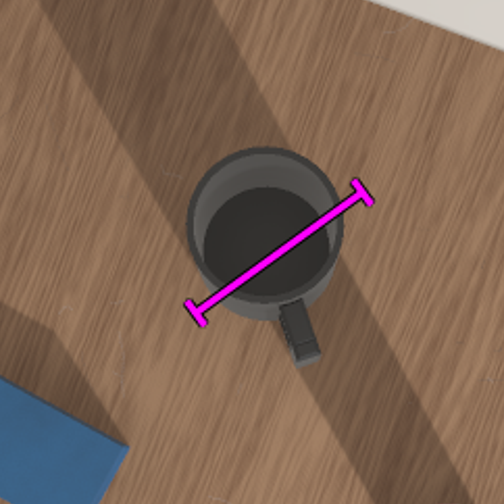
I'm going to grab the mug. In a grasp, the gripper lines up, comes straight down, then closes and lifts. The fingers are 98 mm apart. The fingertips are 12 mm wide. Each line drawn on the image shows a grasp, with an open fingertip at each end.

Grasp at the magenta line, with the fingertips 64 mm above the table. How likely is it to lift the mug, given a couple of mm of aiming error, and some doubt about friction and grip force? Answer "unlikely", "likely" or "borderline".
likely
